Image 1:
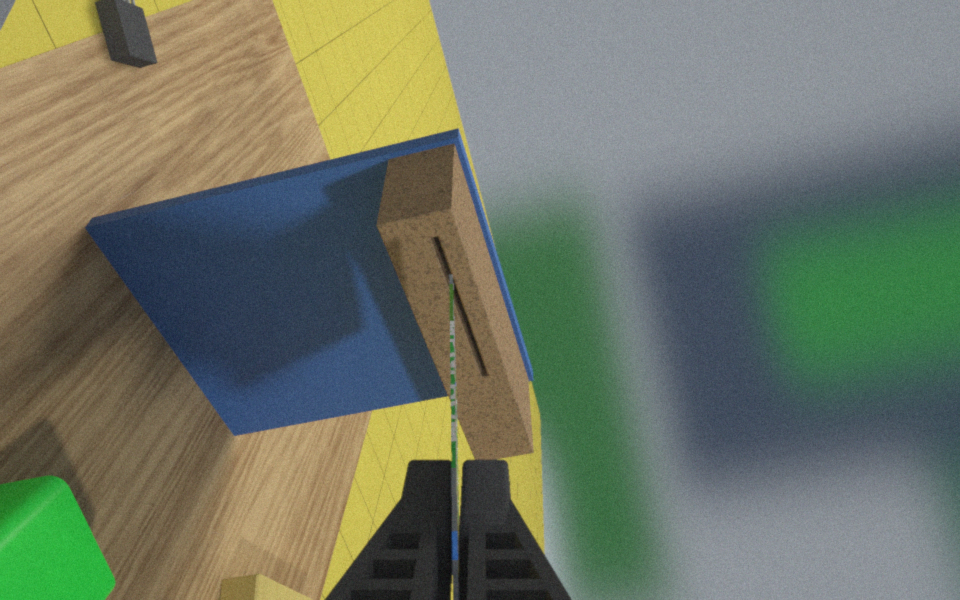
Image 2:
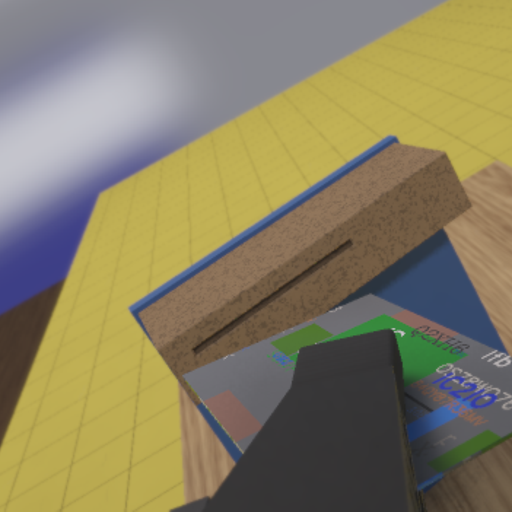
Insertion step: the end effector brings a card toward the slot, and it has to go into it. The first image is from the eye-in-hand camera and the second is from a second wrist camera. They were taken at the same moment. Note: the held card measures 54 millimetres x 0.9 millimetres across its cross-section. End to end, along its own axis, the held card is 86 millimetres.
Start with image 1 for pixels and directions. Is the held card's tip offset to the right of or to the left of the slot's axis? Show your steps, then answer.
Tip at [453, 351], slot at [461, 313]
Gap along the axis ≈ 23.7 mm
Pushed straight in, it lands at [455, 295]
Its miss has a component of 6.5 px to the left
Scale that way ≈ 3.43 px/mm
Offset = 6.5 / 3.43 = 1.9 mm
Final answer: Left
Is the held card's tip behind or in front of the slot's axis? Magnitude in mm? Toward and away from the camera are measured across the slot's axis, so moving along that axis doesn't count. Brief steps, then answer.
Image 1: tip at [453, 351], slot at [461, 313]
Image 2: tip at [281, 333], slot at [276, 295]
Let g be the gap along the axis, d the offset away from image 1's camera, and s the offset to the right in image 1
s ≈ -1.9 mm
In image 1 it looks 10.3 mm out along the axis: 0.65 g + 0.76 d + 0.01 s = 10.3
In image 2 it looks 6.6 mm across the axis (down is positive): -0.83 d - 0.55 s = 6.6
Solving: g = 23.7 mm, d = -6.7 mm
Final answer: 6.7 mm in front
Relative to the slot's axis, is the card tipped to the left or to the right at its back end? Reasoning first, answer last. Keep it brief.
Tip at [453, 351]
50 mm back along its center line: [456, 520]
If it were straight, that would be at [448, 513]
The difference has a component of 8.4 px to the right
At about 4.69 px/mm, that's 8.4 / 4.69 = 1.8 mm
Its back end leans asin(1.8 / 50) = 2° that way, so its tip points to the left
Final answer: Right
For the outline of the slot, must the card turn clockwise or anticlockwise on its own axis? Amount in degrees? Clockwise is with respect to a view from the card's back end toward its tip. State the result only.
15° anticlockwise
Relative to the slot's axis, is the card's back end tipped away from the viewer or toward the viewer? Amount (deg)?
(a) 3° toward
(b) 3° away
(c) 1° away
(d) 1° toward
b
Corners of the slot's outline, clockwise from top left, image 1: [430, 239], [438, 238], [487, 375], [481, 377]
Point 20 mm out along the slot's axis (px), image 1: [460, 360]
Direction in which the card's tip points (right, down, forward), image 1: [-0.04, -0.67, 0.74]
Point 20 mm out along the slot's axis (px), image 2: [299, 314]
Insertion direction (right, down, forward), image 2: [-0.42, -0.11, 0.90]
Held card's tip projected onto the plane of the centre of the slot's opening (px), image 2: [256, 309]
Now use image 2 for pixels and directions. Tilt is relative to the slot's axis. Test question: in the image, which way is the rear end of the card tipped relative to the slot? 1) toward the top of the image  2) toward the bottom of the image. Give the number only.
1
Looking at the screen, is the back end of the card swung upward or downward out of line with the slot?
upward
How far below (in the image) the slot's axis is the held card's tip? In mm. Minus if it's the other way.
3.3
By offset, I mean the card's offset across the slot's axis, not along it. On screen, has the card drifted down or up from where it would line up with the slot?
Down
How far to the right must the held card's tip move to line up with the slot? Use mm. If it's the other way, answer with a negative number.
6.1
